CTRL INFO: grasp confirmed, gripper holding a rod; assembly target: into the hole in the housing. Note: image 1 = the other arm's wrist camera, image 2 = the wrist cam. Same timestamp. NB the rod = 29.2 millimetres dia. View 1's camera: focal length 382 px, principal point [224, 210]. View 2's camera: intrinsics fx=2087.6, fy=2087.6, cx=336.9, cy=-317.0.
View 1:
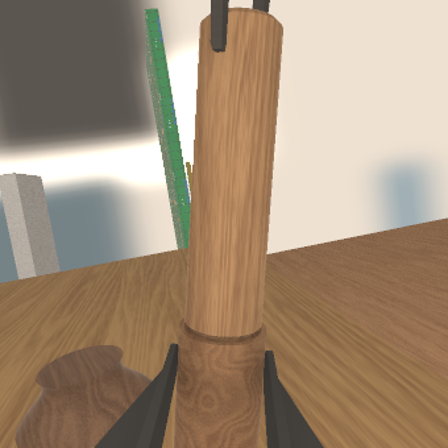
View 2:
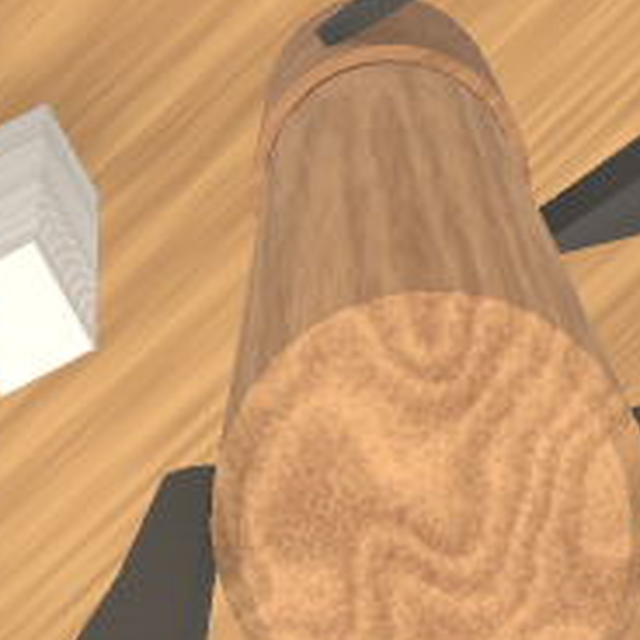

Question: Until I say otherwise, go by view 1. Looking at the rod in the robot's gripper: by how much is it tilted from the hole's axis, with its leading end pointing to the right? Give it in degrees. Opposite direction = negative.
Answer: 0
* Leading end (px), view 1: [222, 325]
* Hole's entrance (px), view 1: [222, 325]
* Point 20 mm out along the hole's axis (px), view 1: [225, 274]
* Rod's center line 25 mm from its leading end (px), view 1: [226, 260]
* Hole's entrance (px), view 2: [390, 185]
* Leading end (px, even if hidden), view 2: [390, 186]
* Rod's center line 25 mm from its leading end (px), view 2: [397, 234]
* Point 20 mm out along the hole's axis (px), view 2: [395, 223]
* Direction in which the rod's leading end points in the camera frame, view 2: [0.00, 0.04, 1.00]
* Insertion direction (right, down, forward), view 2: [0.00, 0.04, 1.00]
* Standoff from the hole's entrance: 0.2 mm
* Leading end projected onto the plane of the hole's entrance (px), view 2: [390, 186]
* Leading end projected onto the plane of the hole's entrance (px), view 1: [222, 325]

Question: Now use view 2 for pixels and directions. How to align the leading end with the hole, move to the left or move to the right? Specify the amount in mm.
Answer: 0.0 mm
